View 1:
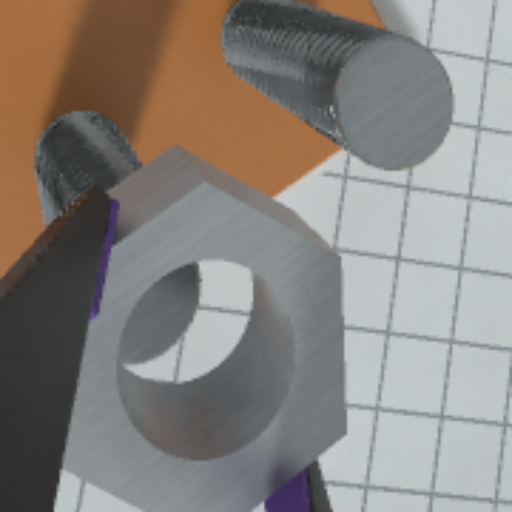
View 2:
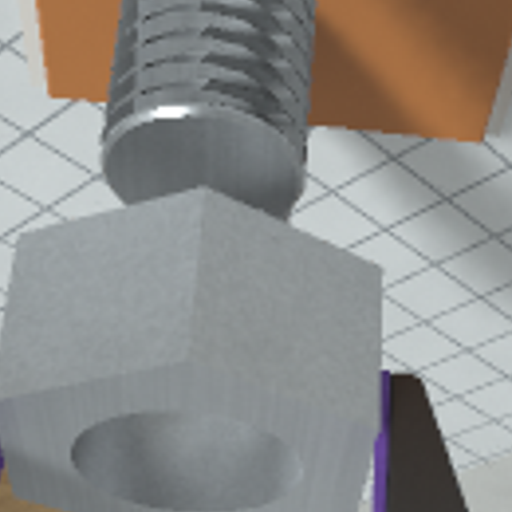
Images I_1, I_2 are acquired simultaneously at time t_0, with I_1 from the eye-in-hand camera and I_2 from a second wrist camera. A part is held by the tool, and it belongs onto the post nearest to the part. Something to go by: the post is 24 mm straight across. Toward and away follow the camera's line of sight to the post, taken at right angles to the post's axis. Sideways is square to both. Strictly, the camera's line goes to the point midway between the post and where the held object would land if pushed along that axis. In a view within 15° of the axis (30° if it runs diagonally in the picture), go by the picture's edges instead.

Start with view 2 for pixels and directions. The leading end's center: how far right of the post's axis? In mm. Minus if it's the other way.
1
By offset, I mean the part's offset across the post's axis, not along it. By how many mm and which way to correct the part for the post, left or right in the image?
1 mm left
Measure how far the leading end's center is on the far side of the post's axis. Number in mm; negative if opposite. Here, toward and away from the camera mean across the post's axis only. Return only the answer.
6
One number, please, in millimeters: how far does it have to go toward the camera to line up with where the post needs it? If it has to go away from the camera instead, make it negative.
+6 mm
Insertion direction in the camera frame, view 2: [0.00, -0.88, 0.47]
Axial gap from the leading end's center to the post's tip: 13 mm
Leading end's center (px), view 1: (176, 296)
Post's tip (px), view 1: (133, 291)
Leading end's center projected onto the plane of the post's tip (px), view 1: (160, 263)
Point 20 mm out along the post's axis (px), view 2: (187, 327)
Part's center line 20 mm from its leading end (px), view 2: (188, 462)
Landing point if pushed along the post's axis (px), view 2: (212, 211)
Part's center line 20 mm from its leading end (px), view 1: (206, 357)
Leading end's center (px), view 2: (203, 305)
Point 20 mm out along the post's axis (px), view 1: (155, 347)
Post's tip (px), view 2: (202, 179)
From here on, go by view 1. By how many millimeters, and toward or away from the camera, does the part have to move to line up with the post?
2 mm away from the camera.
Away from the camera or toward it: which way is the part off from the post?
toward
